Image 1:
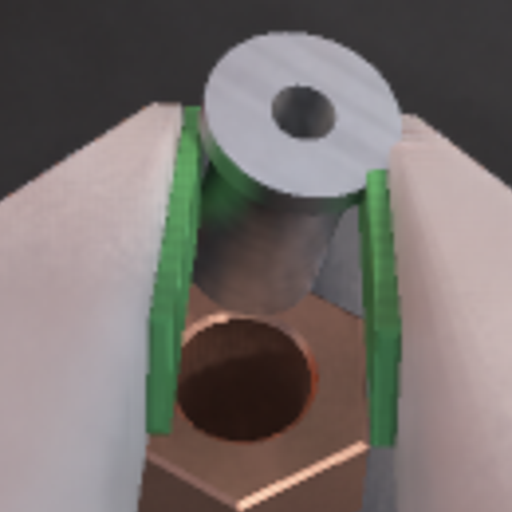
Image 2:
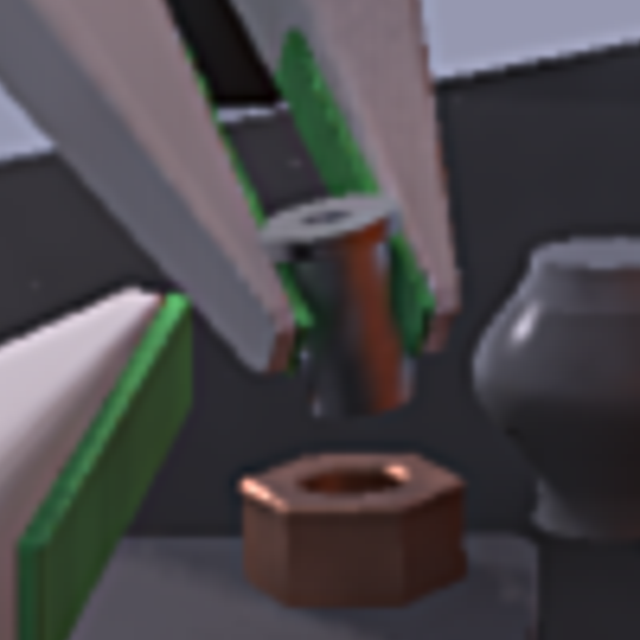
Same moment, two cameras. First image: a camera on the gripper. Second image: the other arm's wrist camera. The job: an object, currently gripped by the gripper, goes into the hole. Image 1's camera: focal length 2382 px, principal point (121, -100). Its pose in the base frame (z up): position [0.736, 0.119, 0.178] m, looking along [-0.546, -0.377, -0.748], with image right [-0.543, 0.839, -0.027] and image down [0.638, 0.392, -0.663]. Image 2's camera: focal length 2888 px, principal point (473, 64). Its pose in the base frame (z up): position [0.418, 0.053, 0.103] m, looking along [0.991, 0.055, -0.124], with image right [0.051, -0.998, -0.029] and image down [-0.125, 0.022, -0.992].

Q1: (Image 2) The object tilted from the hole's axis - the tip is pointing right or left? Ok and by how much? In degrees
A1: 10° right
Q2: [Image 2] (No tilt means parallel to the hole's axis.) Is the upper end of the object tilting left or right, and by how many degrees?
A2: Left, 10 degrees
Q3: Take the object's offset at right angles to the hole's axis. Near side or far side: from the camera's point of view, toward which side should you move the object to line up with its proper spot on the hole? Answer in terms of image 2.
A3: Far side
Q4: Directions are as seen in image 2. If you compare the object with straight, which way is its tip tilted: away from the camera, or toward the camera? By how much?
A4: Away from the camera, 4 degrees
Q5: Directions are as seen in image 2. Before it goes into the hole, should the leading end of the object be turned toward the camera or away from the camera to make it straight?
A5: toward
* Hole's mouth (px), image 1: (241, 375)
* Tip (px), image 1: (250, 256)
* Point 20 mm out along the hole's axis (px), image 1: (245, 208)
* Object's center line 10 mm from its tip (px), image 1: (281, 171)
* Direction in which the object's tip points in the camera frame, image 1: [-0.16, 0.65, 0.75]
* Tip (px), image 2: (365, 399)
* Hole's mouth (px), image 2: (352, 479)
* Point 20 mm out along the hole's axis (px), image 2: (344, 254)
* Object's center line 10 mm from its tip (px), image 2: (341, 289)
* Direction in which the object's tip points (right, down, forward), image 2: [0.20, 0.96, 0.20]
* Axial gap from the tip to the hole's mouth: 8.1 mm
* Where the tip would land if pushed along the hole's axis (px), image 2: (368, 491)
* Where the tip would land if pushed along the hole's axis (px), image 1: (248, 321)
